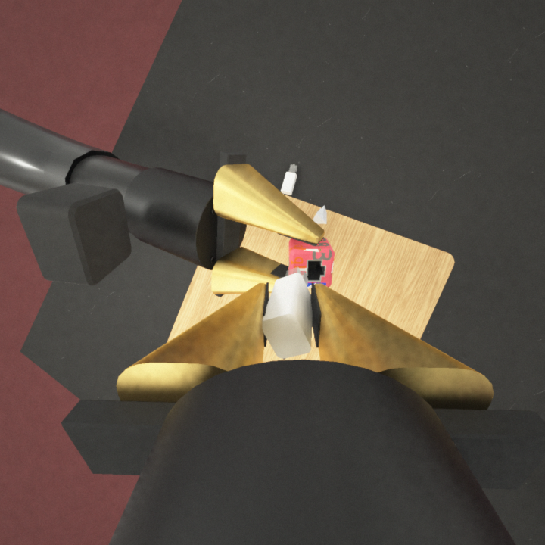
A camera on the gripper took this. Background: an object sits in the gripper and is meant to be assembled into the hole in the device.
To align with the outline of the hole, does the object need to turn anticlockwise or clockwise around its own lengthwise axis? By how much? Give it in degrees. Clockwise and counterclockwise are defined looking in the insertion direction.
25° clockwise
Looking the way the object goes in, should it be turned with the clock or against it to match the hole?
With it
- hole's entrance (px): (314, 270)
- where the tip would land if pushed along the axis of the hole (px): (296, 274)
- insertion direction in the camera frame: [0.04, -0.43, 0.90]
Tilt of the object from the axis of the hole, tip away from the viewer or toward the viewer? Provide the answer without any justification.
away
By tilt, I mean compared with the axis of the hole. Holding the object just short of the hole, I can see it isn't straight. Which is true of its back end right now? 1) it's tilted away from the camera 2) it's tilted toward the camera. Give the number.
2
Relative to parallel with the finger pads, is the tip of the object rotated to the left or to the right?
right
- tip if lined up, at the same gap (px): (315, 274)
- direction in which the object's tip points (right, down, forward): [0.17, -0.42, 0.89]
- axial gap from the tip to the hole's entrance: 4.2 mm
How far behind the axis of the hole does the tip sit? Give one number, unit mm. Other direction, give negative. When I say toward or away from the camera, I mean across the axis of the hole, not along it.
0.0
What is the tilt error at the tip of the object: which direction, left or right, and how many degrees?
Right, 8°
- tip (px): (296, 277)
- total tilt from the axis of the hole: 8°
